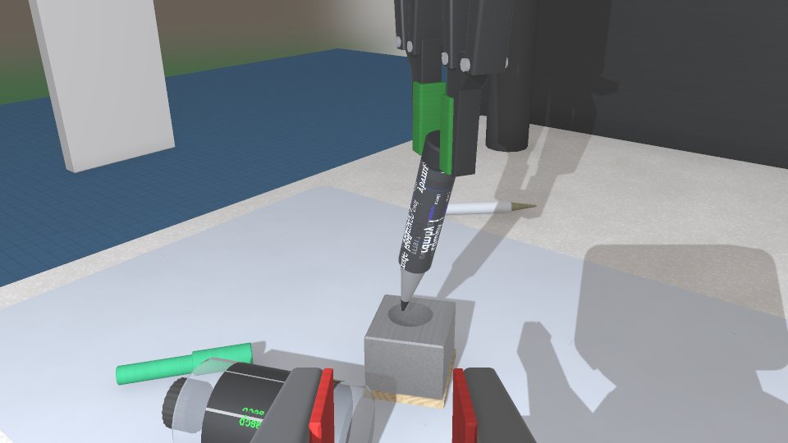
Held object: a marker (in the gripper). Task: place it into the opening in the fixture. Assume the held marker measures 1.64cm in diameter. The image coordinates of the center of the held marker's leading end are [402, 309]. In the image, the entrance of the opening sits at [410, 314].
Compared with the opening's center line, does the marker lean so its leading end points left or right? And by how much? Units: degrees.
left, 9°

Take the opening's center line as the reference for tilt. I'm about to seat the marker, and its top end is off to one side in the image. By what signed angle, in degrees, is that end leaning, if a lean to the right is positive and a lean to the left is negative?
9°

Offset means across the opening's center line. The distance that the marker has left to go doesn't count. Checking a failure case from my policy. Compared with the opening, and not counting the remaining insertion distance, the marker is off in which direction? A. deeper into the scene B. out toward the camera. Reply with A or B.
B
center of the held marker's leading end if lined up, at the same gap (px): [410, 308]
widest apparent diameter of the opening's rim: 45 px
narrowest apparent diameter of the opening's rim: 24 px

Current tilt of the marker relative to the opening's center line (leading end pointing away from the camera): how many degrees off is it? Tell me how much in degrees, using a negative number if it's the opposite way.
18

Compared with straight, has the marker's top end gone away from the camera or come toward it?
Toward

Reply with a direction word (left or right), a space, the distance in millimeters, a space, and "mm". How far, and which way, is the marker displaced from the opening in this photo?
left 4.0 mm

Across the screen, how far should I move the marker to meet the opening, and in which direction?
4.0 mm to the right
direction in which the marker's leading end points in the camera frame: [-0.15, 0.74, 0.65]
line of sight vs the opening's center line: 58°
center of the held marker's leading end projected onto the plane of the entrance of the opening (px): [402, 316]
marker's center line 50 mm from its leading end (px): [419, 241]
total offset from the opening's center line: 4.4 mm
